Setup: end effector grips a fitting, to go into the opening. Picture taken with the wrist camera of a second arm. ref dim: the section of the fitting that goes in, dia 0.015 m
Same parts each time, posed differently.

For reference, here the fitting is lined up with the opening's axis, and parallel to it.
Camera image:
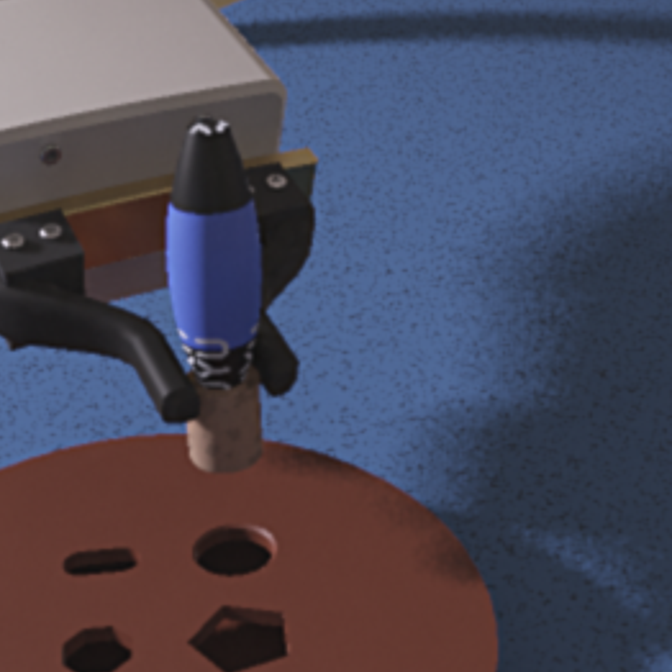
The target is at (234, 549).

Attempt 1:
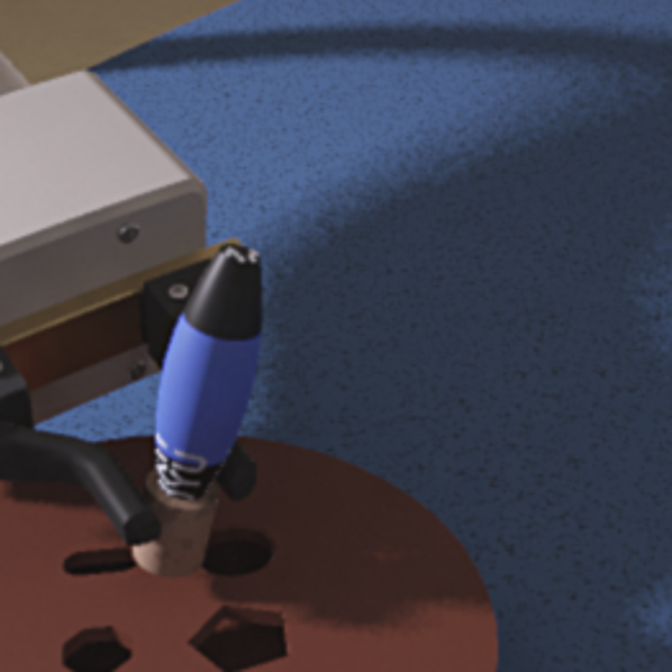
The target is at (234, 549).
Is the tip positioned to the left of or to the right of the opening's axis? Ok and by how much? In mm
left, 14 mm

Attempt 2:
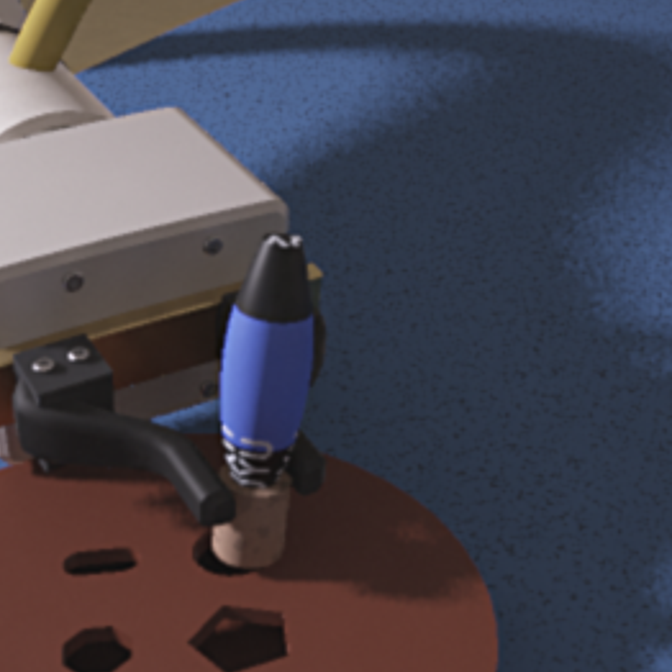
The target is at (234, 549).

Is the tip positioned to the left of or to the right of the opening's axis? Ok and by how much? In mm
right, 3 mm

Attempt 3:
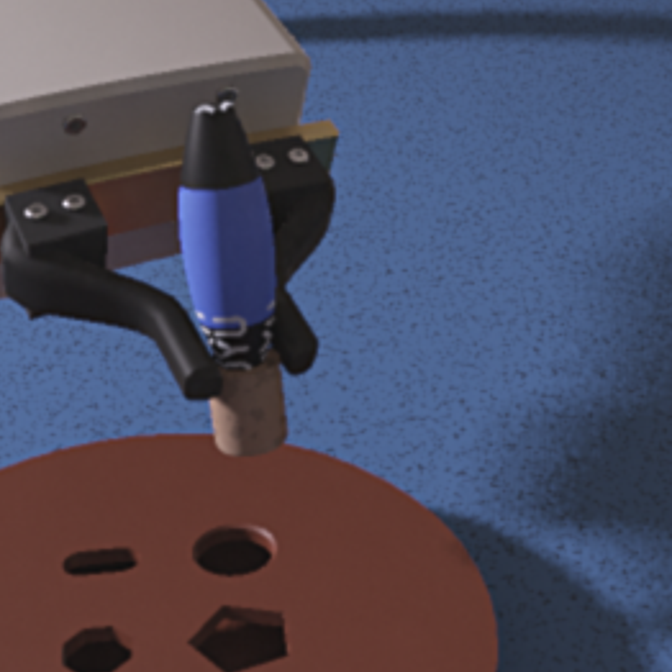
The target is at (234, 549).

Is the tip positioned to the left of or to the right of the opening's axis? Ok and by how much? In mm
right, 5 mm

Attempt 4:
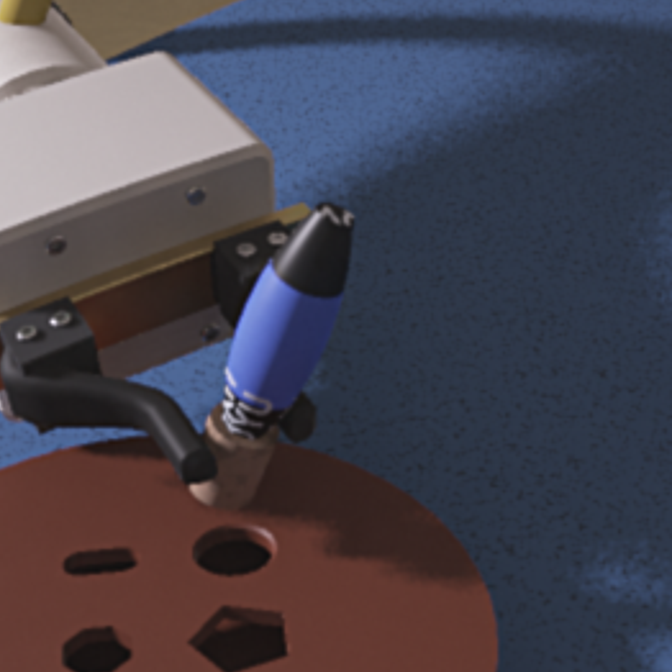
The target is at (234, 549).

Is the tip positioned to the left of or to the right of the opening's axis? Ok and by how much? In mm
left, 2 mm

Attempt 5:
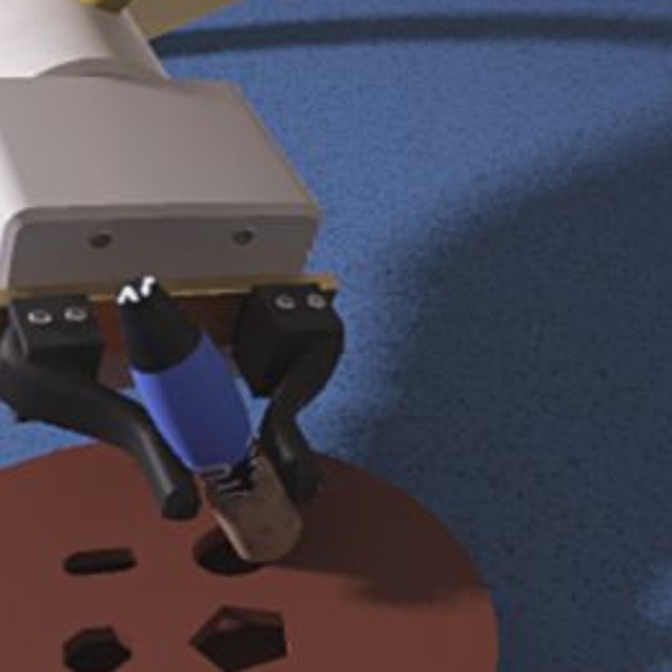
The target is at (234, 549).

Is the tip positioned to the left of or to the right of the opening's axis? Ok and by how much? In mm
right, 8 mm

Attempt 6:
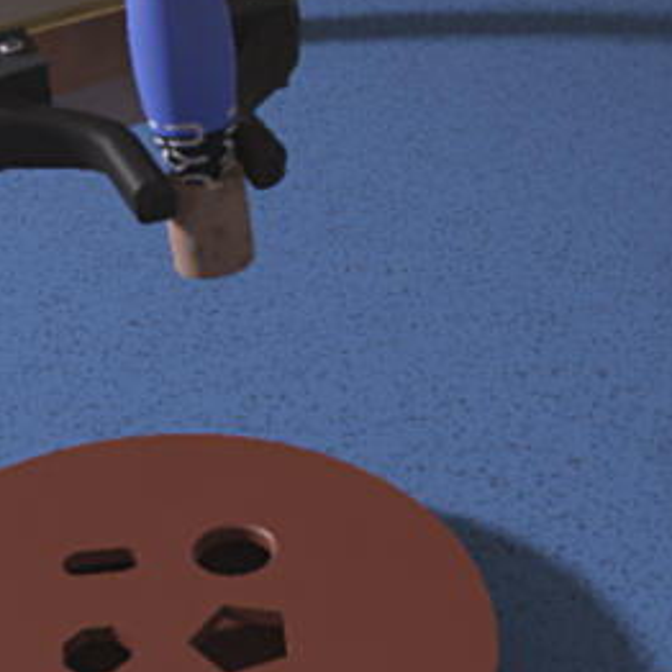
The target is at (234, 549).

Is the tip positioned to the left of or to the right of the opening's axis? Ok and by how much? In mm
0 mm

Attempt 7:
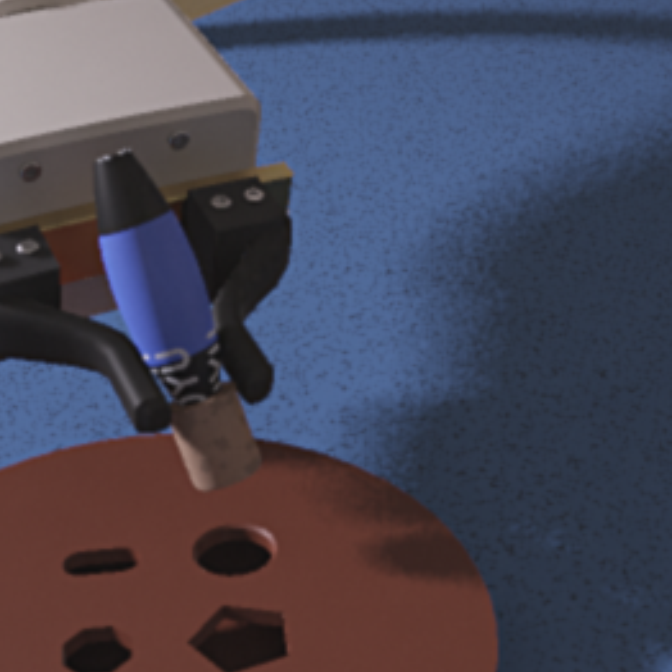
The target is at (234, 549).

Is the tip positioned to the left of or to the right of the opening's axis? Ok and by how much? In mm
0 mm
